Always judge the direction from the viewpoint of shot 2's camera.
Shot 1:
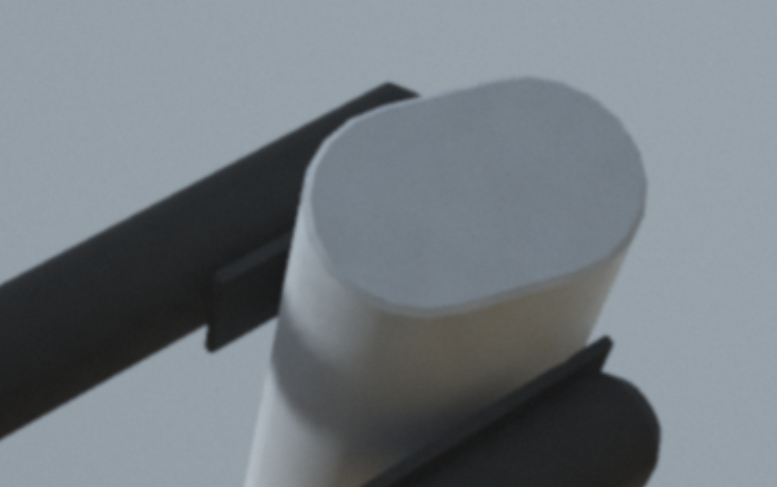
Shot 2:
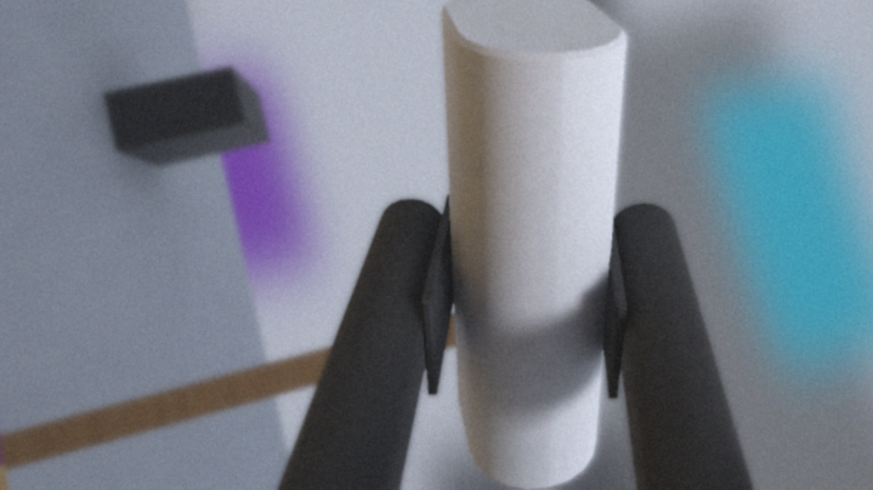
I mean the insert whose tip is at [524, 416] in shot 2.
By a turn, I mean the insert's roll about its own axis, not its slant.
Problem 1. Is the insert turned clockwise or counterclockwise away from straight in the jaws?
Counterclockwise
